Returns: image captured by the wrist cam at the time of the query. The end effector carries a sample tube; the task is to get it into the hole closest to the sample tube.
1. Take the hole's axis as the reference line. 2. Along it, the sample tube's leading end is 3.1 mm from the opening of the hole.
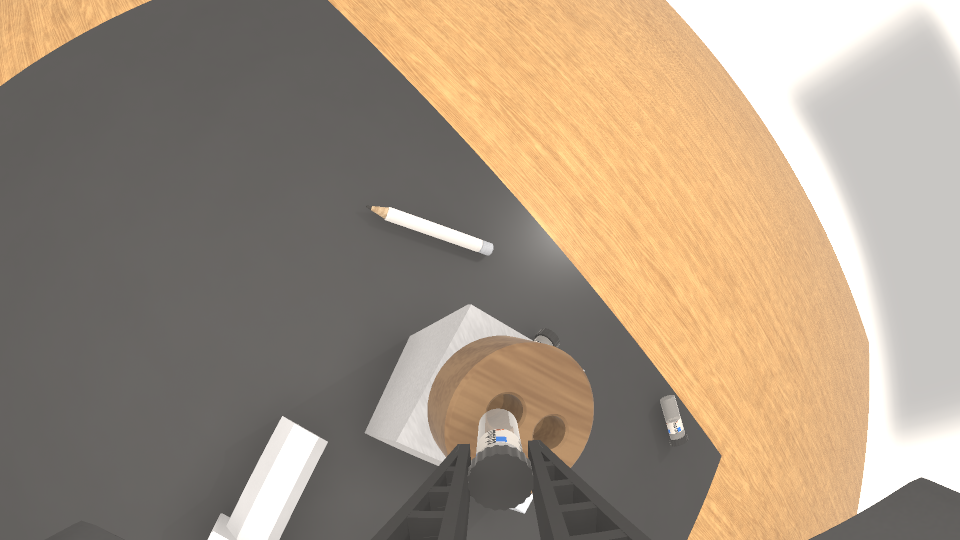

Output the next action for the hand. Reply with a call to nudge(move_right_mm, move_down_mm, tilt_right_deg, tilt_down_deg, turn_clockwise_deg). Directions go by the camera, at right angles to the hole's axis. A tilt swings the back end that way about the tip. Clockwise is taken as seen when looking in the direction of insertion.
nudge(4.8, -3.8, 21, -2, 0)
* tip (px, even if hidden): (498, 425)
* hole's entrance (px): (506, 413)
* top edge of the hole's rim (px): (506, 394)
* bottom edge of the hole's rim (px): (506, 431)
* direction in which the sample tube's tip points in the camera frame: [0.03, 0.05, 1.00]
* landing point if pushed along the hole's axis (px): (495, 423)
